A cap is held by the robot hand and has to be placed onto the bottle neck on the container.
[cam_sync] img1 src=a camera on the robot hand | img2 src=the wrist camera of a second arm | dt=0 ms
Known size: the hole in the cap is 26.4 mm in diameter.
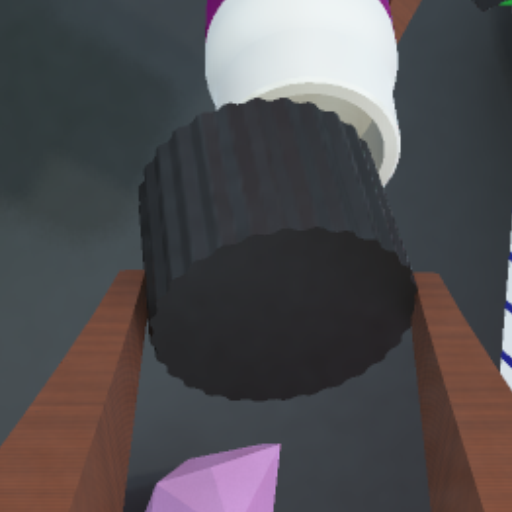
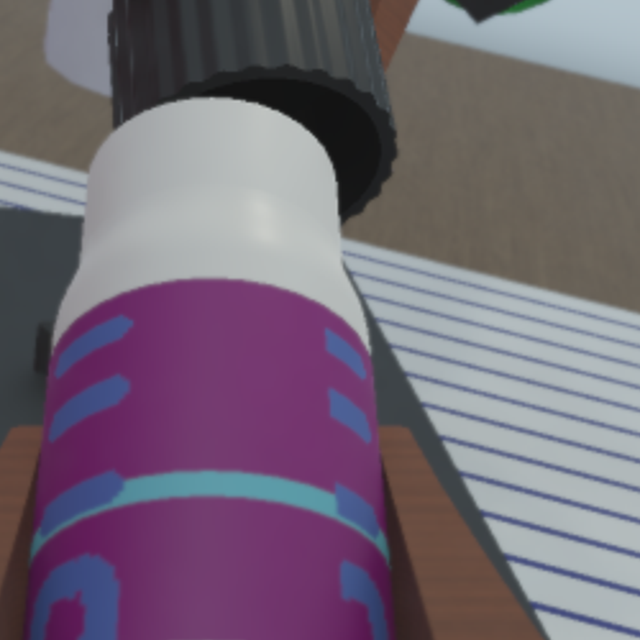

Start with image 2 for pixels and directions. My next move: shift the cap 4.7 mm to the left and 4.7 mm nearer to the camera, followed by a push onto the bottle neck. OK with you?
No. Tilt the cap's back end 5° to the right and 6° further from the camera, pivoting on its leading end. Then make that move, and push it straight on.
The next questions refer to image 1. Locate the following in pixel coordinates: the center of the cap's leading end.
(258, 194)
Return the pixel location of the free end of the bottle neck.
(308, 156)
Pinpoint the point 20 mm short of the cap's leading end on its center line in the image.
(284, 317)
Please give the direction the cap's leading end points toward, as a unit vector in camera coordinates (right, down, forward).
[-0.16, -0.74, 0.65]
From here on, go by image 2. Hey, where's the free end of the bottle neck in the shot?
(211, 191)
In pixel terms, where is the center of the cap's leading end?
(257, 169)
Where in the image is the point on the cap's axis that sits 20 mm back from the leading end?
(239, 32)
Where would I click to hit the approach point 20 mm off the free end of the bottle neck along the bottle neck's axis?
(212, 57)
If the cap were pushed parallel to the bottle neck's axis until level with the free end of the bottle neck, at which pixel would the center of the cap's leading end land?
(258, 223)
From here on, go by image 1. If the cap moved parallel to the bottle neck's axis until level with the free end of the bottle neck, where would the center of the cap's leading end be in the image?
(257, 154)
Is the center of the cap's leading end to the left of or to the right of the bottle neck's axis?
left
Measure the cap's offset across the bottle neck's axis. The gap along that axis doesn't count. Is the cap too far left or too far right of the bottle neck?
left
